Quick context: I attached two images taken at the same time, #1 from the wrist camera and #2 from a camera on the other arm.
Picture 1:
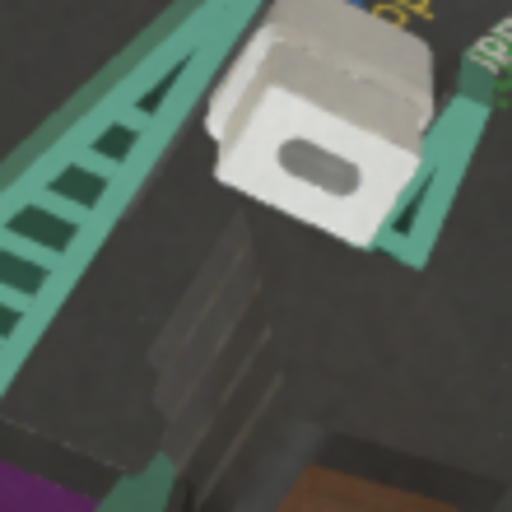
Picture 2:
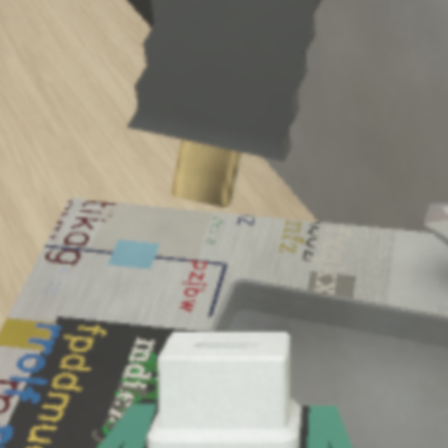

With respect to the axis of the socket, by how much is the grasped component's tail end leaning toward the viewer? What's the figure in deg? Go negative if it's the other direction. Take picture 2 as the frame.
+2
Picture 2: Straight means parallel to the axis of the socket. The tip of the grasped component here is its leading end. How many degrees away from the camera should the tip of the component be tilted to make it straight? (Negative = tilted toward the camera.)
-2°
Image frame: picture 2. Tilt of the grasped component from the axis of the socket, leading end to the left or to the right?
left
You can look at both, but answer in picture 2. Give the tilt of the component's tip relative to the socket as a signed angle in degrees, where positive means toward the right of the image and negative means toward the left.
-12°
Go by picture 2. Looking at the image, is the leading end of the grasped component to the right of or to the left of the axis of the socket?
left
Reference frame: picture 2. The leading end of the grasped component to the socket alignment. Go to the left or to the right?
right
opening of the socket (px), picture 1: (319, 167)
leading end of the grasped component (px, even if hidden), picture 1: (284, 255)
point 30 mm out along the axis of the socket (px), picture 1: (314, 343)
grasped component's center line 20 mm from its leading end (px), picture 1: (323, 409)
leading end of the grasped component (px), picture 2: (200, 200)
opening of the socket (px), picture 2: (226, 343)
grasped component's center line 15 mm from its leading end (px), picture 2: (223, 91)
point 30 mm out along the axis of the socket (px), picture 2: (224, 122)
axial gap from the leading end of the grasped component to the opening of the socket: 19.5 mm
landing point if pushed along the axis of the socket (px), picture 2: (202, 342)
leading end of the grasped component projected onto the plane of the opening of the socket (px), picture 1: (291, 148)
